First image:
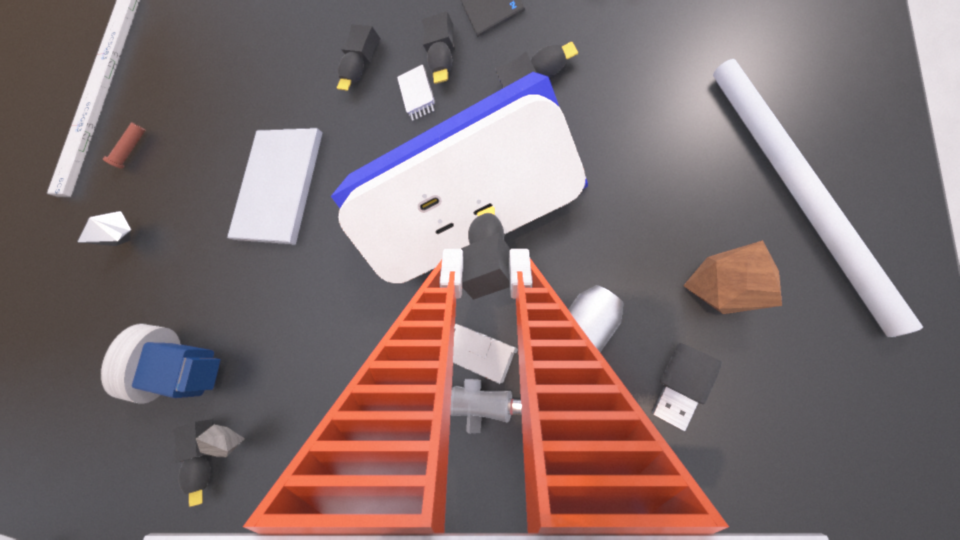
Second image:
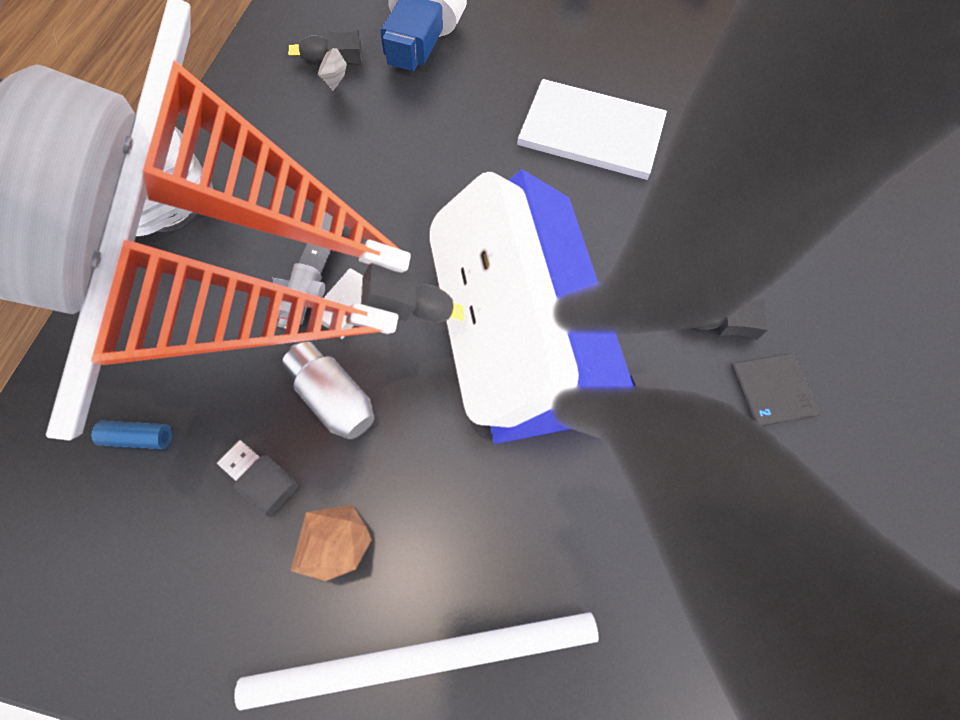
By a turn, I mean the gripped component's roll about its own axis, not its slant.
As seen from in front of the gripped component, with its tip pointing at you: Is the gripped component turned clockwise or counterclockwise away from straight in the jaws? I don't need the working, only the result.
Clockwise
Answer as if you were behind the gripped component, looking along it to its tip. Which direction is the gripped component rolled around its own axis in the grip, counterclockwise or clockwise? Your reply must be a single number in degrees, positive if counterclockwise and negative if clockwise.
29
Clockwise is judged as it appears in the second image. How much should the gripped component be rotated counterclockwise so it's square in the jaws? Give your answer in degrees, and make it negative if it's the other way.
-29
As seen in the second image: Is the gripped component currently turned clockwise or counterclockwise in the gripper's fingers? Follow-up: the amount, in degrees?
29 degrees counterclockwise
